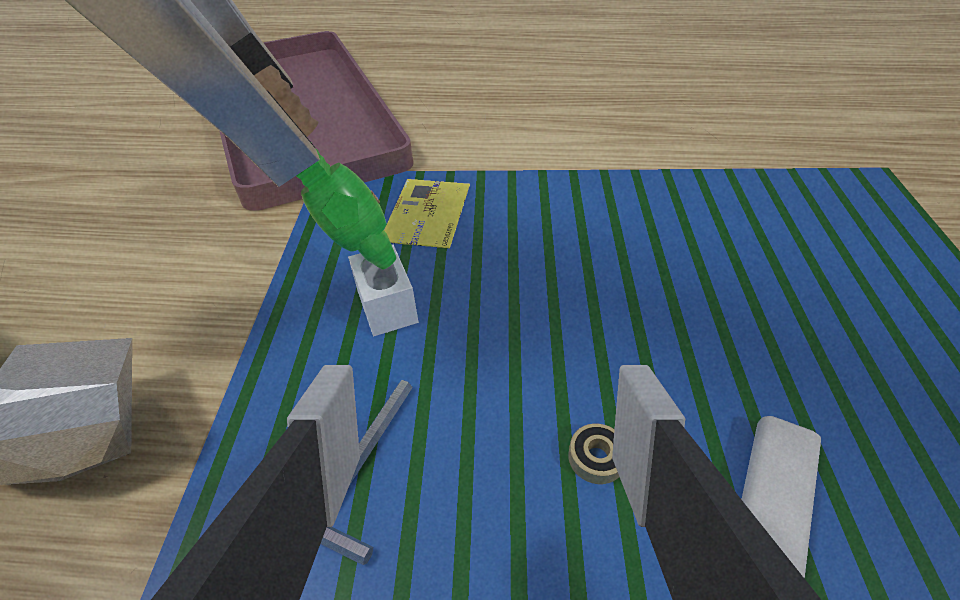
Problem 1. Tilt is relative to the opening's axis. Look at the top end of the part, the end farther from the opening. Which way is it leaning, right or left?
Left
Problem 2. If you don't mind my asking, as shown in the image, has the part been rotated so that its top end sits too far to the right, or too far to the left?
Its top end sits 25.8° too far to the left.
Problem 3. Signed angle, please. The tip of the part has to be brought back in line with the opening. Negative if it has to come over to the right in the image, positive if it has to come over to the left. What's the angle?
25.8°
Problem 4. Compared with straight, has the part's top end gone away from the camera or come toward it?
Away
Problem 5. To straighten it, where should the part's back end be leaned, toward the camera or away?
It should be leaned toward the camera.
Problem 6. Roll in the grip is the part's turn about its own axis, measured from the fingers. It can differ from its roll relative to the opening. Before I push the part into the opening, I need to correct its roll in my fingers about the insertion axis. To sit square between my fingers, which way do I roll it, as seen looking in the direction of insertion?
Clockwise
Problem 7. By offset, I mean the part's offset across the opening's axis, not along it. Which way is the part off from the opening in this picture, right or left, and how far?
Right, 5.0 mm
